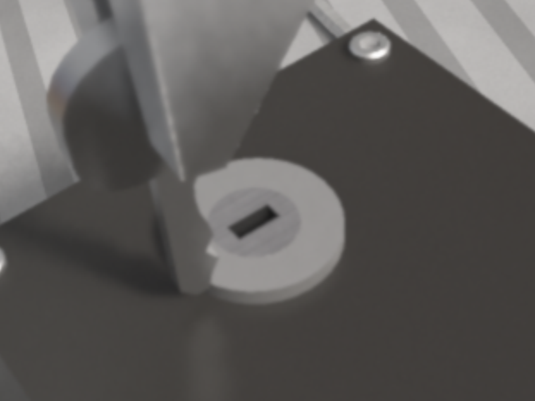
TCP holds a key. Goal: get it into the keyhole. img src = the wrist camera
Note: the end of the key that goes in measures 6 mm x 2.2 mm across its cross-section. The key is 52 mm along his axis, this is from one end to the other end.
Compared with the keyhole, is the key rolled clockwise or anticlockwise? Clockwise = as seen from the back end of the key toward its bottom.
clockwise

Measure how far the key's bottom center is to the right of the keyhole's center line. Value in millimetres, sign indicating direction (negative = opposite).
-8

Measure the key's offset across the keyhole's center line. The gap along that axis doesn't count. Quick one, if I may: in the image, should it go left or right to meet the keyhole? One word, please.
right

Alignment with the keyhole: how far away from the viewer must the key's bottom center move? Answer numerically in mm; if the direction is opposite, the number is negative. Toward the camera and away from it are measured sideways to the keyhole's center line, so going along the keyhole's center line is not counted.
10

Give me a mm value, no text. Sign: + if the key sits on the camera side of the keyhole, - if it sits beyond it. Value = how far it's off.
10

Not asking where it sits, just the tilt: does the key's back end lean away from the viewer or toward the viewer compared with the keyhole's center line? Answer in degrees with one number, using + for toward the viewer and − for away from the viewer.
10

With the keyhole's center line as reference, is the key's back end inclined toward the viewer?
yes
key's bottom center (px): (199, 284)
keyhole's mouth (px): (253, 221)
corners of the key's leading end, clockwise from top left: (188, 281), (200, 274), (210, 287), (197, 294)
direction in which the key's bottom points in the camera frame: [0.23, 0.53, 0.82]
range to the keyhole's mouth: 15.4 cm
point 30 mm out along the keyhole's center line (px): (241, 48)
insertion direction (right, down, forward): [0.21, 0.66, 0.72]

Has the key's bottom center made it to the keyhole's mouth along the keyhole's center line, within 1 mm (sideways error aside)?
yes
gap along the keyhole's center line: 0 mm
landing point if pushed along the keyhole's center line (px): (199, 286)
